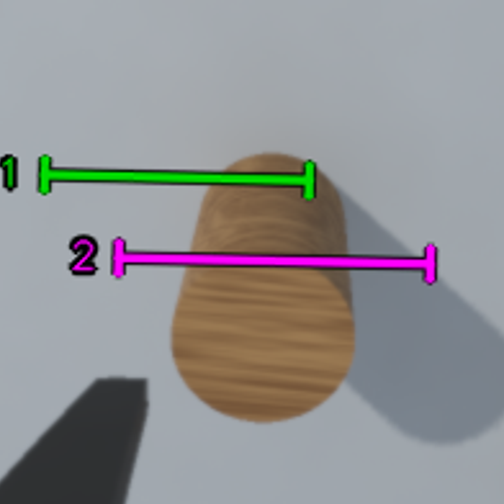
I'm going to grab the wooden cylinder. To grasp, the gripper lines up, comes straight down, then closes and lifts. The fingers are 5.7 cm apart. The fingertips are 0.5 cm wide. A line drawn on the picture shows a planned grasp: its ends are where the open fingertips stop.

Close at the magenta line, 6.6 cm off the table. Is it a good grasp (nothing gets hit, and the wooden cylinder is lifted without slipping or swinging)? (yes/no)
no
